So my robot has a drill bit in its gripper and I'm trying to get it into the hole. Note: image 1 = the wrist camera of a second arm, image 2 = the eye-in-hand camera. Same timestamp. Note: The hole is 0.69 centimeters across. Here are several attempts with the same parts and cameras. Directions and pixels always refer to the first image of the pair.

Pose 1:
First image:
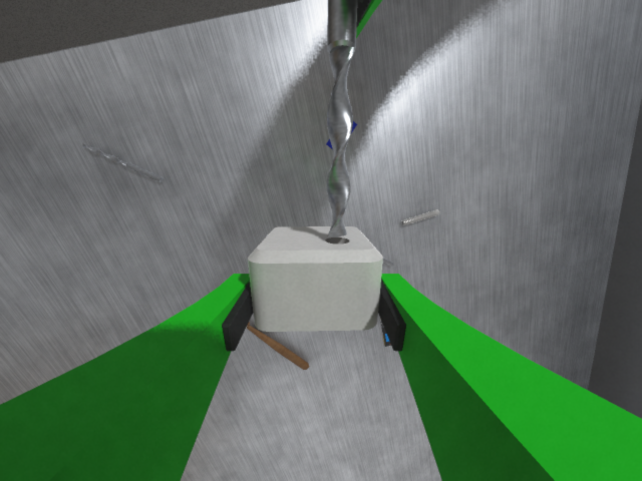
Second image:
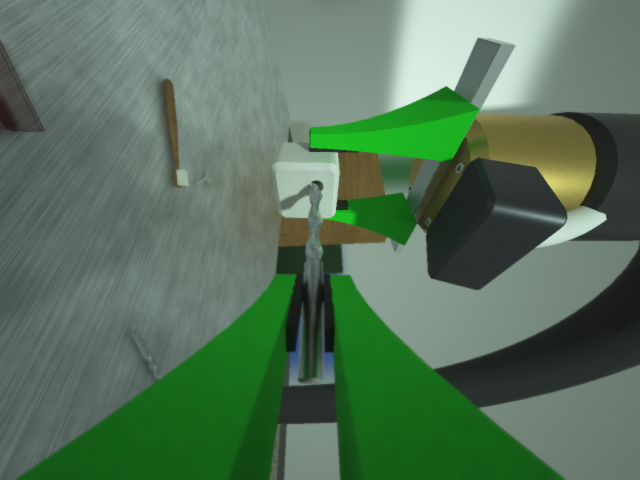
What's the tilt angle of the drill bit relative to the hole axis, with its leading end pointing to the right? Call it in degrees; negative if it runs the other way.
0
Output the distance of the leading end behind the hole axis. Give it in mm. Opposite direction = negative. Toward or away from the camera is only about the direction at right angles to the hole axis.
0.0

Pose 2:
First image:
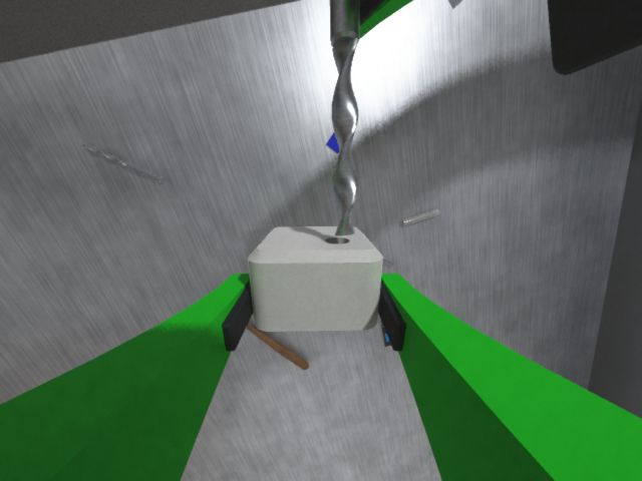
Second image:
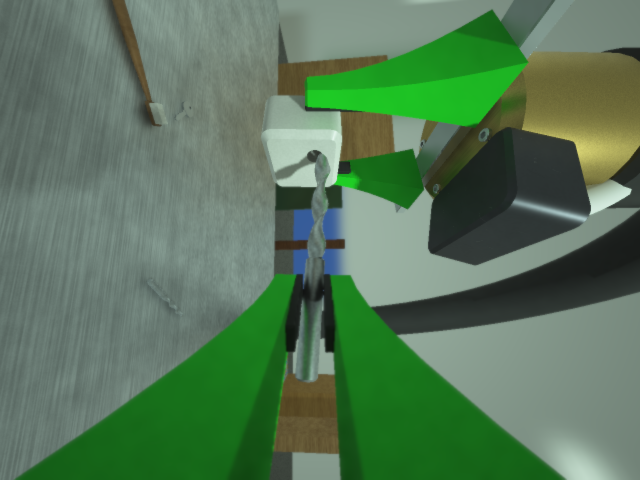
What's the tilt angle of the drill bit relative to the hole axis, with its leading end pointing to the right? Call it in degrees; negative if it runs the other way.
2
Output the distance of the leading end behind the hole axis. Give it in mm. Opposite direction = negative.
-3.2

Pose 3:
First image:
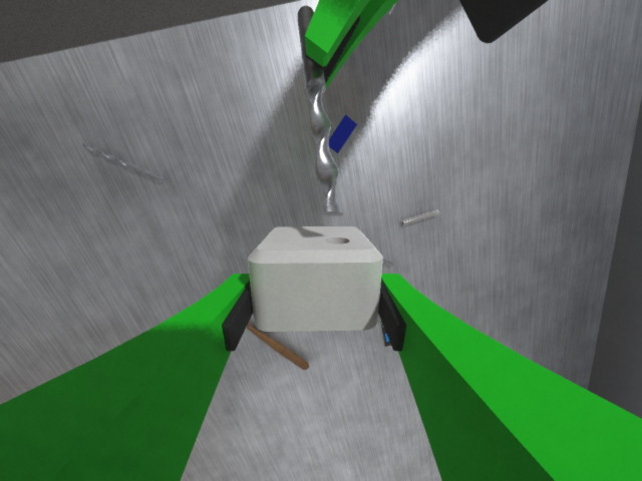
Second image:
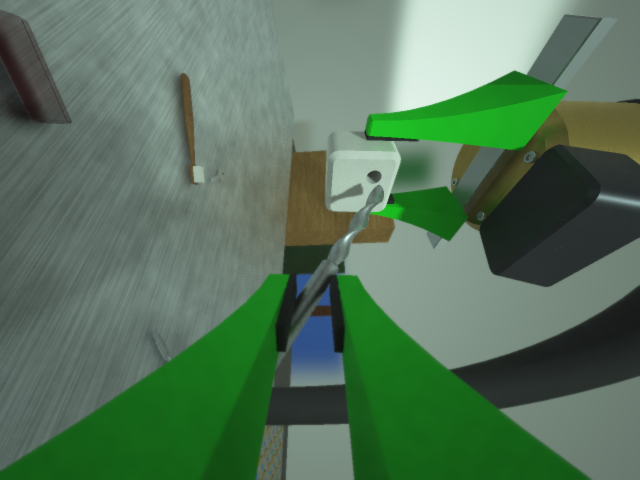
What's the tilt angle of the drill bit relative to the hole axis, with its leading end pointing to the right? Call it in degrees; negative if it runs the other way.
8
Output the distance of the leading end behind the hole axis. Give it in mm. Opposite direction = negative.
-2.1

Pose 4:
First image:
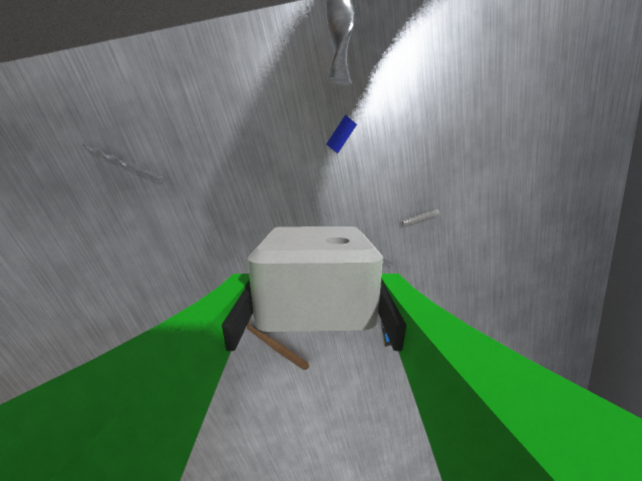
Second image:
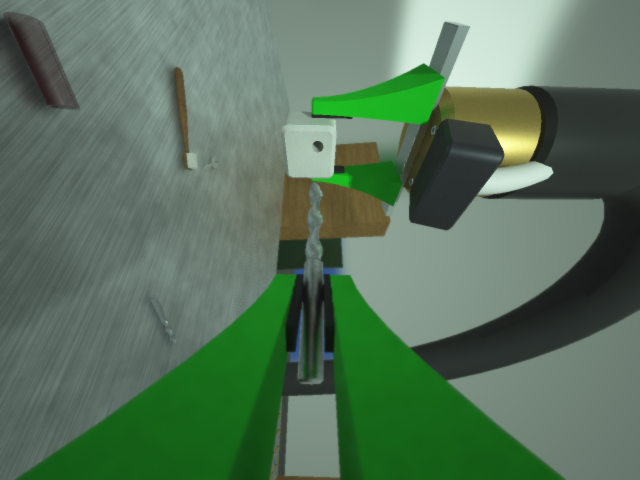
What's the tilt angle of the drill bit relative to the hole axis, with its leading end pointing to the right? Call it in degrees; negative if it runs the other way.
0
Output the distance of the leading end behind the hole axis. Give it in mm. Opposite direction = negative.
0.0
